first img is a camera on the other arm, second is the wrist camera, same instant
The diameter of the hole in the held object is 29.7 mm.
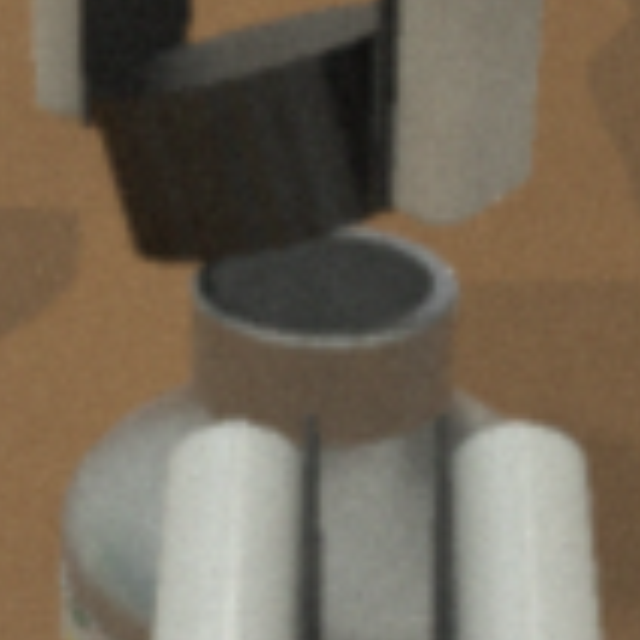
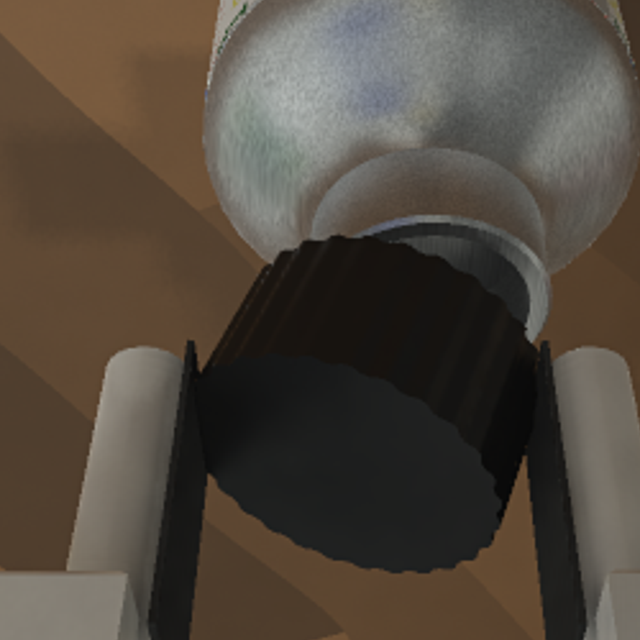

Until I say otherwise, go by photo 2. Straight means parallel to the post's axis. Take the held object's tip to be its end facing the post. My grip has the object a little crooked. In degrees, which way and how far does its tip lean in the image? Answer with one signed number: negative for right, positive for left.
-19.6°
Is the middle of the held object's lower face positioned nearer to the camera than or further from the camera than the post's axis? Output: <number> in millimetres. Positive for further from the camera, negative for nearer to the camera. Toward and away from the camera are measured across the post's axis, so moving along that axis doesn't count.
-0.5
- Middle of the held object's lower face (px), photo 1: [292, 205]
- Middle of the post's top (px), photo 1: [324, 278]
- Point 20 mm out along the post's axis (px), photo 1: [330, 94]
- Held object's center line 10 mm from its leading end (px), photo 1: [267, 112]
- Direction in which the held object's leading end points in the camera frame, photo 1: [0.25, 0.92, 0.30]
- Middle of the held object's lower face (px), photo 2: [392, 353]
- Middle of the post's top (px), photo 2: [430, 309]
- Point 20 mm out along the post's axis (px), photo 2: [436, 450]
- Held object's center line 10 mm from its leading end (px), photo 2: [361, 421]
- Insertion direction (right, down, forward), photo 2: [-0.01, -0.72, 0.70]
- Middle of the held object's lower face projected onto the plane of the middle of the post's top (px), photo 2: [391, 308]
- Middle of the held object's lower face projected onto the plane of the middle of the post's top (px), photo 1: [291, 266]
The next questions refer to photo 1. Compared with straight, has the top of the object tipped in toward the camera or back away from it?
It has tipped 10.6 degrees back away from the camera.
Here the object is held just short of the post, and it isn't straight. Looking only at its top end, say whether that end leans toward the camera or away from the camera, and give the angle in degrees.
Away from the camera, 10.6°
